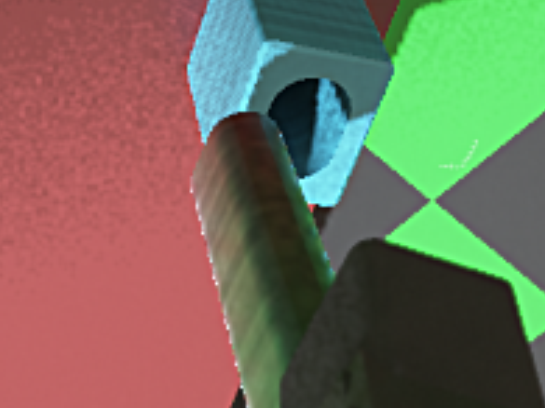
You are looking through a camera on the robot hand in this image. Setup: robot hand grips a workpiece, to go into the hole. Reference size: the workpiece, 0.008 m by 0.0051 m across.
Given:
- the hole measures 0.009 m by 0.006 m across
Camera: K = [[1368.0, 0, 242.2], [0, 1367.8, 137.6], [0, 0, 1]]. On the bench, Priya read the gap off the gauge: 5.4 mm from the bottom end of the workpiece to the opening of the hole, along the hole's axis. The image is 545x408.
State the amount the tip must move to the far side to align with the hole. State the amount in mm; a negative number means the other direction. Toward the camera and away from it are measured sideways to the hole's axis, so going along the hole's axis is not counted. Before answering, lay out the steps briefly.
Tip at [236, 162], hole at [303, 130]
Gap along the axis ≈ 5.4 mm
Pushed straight in, it lands at [224, 117]
Its miss has a component of 34.6 px to the near side
Scale that way ≈ 11.4 px/mm
Offset = 34.6 / 11.4 = 3.0 mm
Answer: 3.0
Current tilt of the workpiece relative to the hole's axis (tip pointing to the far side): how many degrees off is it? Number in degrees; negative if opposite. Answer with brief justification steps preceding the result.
If it were straight, the workpiece would be seen about 37° from end-on
It's seen about 34° from end-on
Its tail end leans 37 - 34 = 3° to the near side, so its tip points to the far side
Answer: 3
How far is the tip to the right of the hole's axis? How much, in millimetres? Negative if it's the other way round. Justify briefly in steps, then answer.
Tip at [236, 162], hole at [303, 130]
Gap along the axis ≈ 5.4 mm
Pushed straight in, it lands at [224, 117]
Its miss has a component of 71.6 px left
Scale that way ≈ 14.13 px/mm
Offset = 71.6 / 14.13 = 5.1 mm
Answer: -5.1
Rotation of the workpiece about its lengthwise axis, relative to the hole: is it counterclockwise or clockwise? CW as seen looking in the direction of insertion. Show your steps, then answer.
Across its tip, its midline runs from [200, 154] to [271, 170]
Matched to the hole, that would run from [199, 156] to [271, 167]
So it's rolled about 4° clockwise
Answer: Clockwise
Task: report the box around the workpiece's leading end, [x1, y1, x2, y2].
[190, 111, 281, 210]
